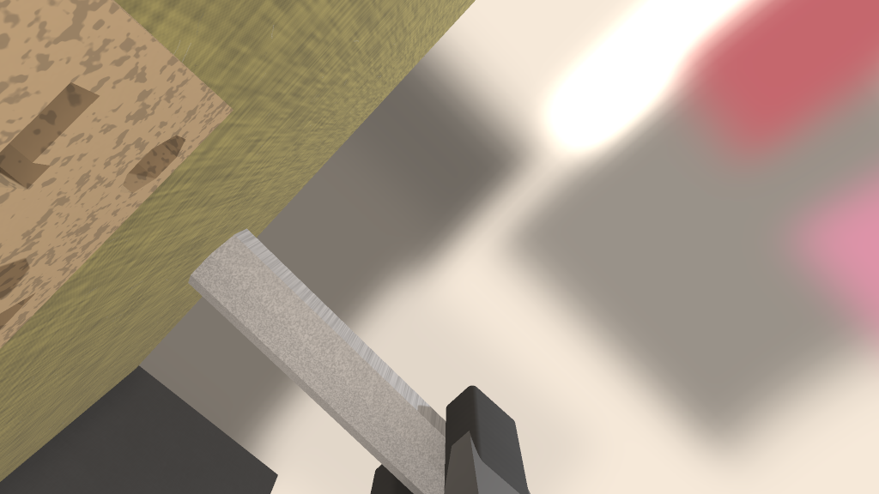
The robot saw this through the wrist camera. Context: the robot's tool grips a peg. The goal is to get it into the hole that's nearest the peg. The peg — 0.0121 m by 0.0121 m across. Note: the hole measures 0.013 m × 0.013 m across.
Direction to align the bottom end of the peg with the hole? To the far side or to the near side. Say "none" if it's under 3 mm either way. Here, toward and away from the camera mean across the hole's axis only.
none

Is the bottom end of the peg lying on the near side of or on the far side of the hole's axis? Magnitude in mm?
1.0 mm to the near side

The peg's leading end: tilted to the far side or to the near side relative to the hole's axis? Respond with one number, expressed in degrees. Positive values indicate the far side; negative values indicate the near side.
2

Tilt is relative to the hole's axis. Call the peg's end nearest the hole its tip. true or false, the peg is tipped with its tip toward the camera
false

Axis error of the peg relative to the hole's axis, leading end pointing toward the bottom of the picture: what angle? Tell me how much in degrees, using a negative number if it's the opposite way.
-3

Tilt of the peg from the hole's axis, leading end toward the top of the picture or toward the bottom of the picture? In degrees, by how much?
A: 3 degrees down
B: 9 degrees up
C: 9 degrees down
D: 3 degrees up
D
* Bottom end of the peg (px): [217, 255]
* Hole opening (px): [153, 164]
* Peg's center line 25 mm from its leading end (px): [323, 356]
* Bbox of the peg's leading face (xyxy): [188, 229, 246, 281]
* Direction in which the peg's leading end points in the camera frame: [-0.69, -0.71, -0.12]
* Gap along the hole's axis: 17.9 mm
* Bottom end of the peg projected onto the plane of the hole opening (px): [132, 182]
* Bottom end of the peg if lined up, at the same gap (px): [236, 237]
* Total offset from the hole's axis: 4.5 mm
